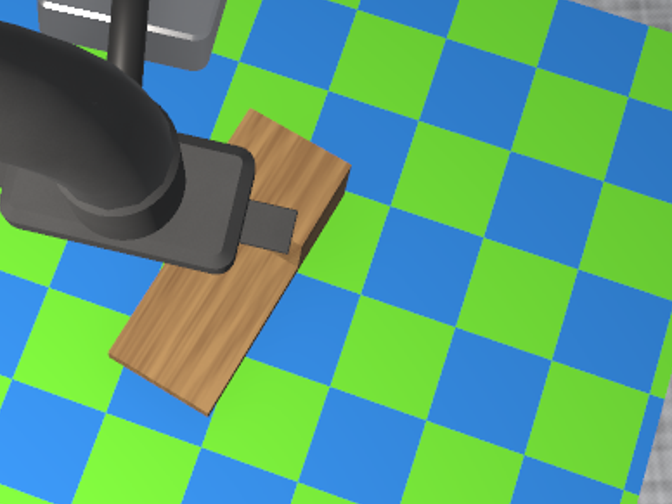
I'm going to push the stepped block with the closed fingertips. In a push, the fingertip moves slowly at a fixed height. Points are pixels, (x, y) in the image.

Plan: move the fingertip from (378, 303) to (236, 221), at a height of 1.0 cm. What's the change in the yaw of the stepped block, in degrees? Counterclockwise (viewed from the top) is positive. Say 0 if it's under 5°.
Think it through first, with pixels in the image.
In the image, it goes mostly left.
The center of mass is at (253, 225). Projected to the push's height, it's at (253, 230).
The push's line passes through the center of mass.
Pushing left, through the center of mass, slides it with almost no turn.
Answer: 0
